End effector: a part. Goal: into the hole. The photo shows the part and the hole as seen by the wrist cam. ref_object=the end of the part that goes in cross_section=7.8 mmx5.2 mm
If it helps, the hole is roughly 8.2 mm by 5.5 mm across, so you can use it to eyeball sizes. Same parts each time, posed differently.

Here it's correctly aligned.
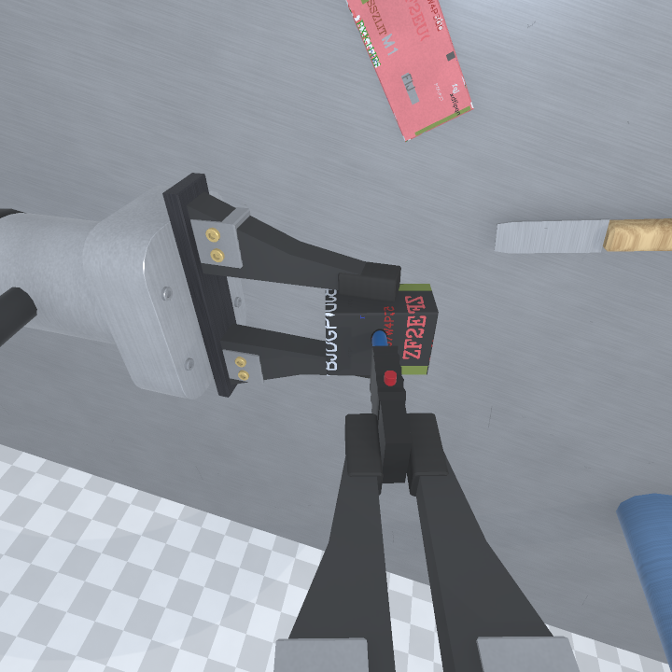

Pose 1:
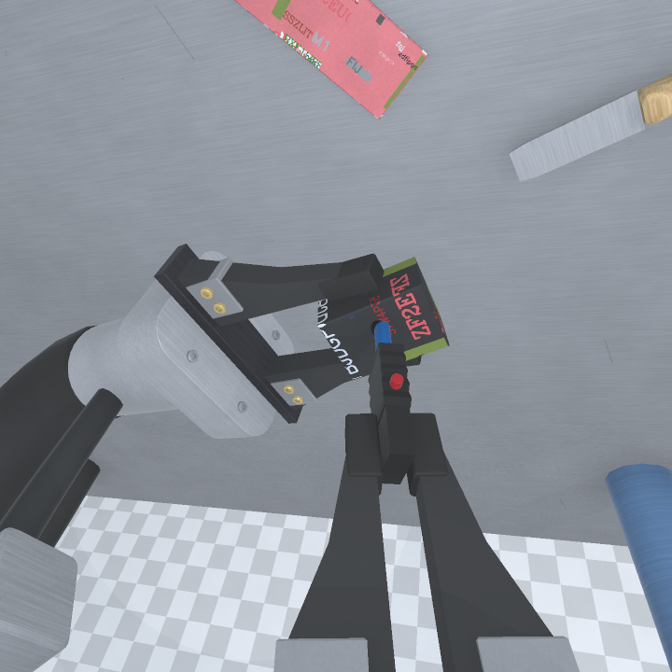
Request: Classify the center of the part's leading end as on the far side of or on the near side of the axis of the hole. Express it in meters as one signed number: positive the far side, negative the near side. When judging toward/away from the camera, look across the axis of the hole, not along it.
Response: -0.0015
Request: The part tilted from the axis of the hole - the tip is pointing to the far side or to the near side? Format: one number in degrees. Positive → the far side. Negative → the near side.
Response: -8
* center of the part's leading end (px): [382, 328]
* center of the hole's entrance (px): [379, 329]
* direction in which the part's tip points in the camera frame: [0.00, -0.75, 0.66]
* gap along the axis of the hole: 0.0014 m

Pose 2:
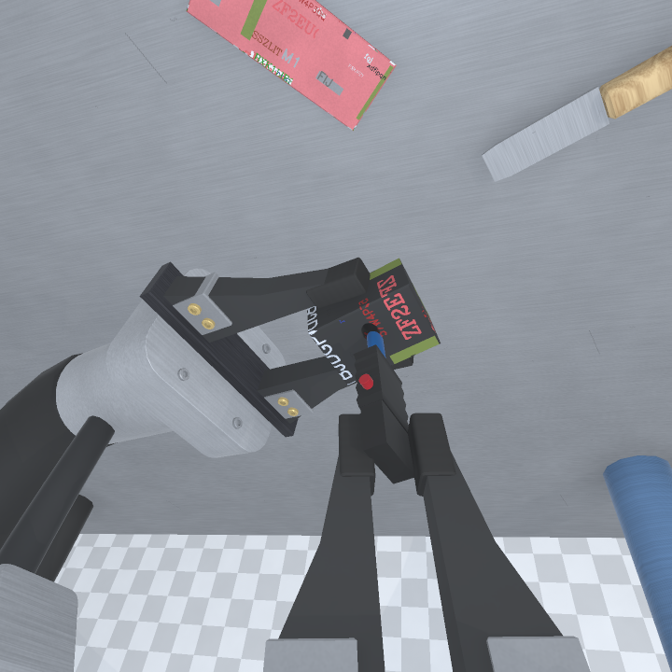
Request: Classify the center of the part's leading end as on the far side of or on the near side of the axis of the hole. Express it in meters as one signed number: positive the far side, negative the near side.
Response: 0.0030
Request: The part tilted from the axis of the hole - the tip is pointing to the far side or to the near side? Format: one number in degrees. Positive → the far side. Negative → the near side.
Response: -1
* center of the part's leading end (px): [375, 338]
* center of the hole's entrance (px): [370, 332]
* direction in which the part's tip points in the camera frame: [-0.01, -0.64, 0.77]
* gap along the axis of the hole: 0.0003 m

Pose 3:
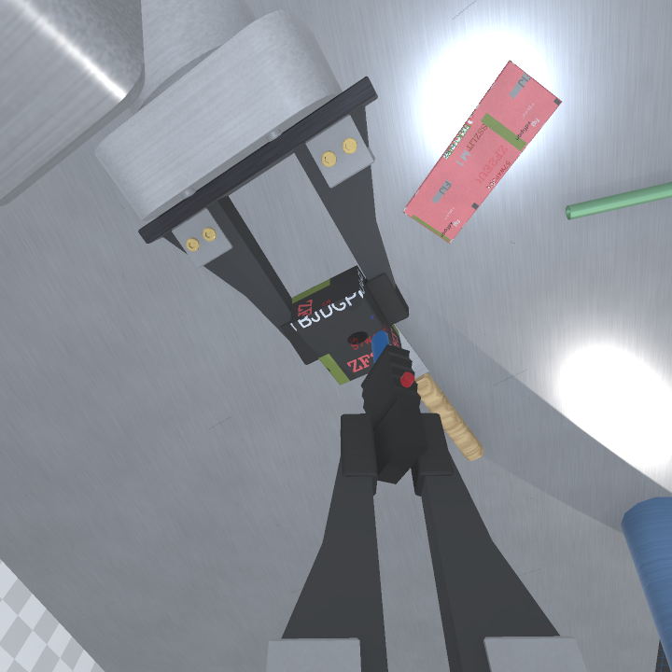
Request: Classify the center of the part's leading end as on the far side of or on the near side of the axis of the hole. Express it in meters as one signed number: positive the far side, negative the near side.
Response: -0.0082
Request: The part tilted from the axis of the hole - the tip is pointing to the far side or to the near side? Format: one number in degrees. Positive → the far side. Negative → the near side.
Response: -1
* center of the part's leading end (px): [379, 338]
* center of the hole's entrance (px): [357, 338]
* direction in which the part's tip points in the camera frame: [-0.03, -0.64, 0.77]
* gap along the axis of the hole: 0.0114 m

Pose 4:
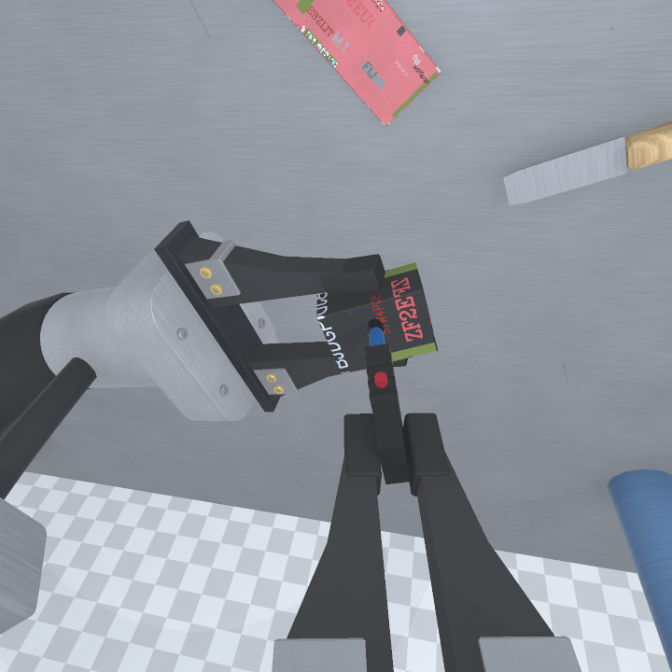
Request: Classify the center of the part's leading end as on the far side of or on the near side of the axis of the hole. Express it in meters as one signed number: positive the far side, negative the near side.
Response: -0.0015
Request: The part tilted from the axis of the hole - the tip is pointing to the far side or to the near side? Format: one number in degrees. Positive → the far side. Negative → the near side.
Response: -3
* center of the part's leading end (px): [376, 334]
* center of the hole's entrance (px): [375, 328]
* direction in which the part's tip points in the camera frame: [-0.02, -0.68, 0.73]
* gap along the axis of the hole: 0.0055 m
